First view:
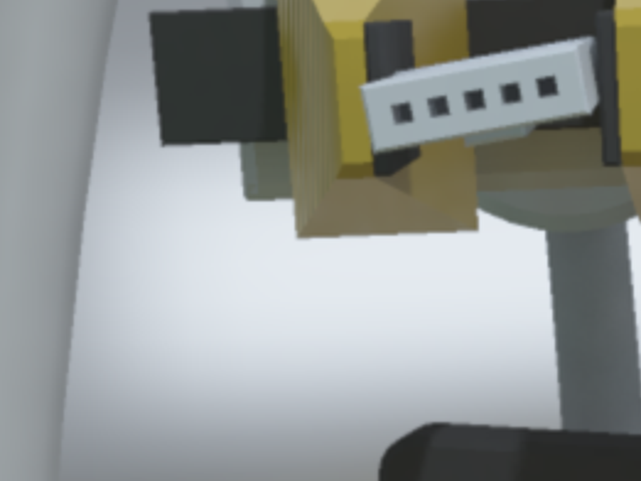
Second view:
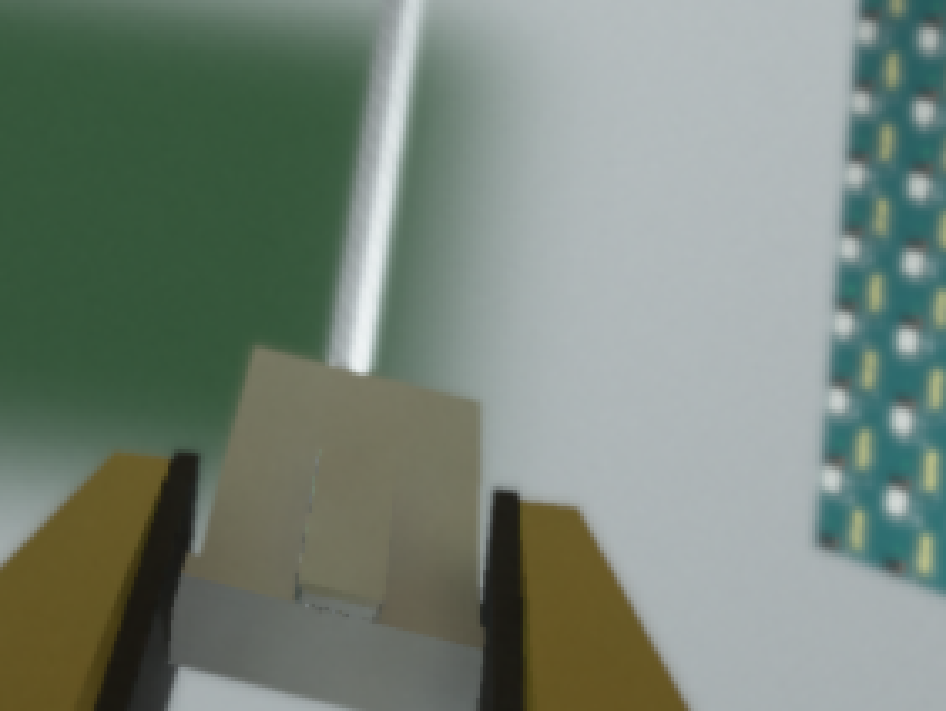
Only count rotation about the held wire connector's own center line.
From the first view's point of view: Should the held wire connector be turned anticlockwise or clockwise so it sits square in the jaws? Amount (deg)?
8° clockwise

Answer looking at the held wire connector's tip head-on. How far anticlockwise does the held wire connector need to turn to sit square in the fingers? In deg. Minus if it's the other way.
-8

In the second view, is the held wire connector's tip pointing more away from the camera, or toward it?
Away

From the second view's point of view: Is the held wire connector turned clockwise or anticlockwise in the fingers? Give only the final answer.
Clockwise

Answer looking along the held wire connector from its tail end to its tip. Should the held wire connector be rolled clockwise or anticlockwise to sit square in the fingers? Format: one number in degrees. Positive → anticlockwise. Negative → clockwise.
8
